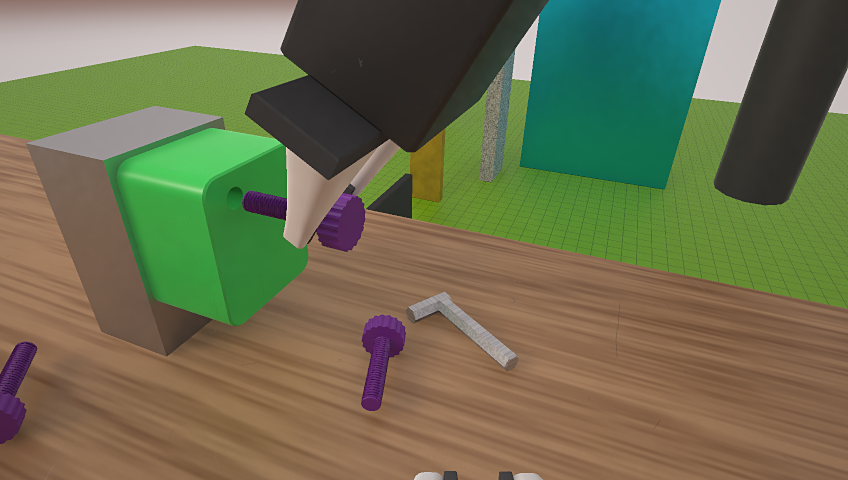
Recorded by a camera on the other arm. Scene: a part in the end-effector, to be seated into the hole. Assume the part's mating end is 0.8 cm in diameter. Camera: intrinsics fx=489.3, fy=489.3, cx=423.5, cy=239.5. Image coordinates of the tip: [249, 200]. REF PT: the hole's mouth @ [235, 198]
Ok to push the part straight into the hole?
Yes. It's lined up and straight, so guide it straight in.

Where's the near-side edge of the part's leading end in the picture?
[242, 199]

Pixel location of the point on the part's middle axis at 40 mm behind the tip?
[345, 222]

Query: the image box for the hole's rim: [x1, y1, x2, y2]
[226, 186, 243, 209]

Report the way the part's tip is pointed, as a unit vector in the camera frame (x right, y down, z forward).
[-0.93, -0.21, 0.31]

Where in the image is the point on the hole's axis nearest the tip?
[249, 201]

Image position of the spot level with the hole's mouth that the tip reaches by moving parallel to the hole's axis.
[234, 197]
